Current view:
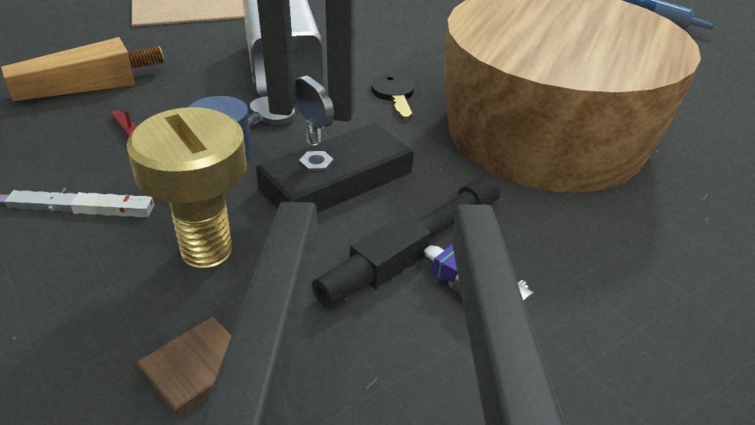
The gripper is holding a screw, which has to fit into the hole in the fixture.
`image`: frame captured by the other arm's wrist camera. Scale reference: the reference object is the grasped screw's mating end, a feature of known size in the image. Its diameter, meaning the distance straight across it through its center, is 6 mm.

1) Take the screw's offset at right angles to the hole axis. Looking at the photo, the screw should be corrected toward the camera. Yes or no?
Yes

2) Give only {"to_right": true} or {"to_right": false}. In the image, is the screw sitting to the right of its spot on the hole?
{"to_right": false}

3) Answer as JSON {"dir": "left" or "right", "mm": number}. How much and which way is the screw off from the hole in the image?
{"dir": "left", "mm": 0.7}
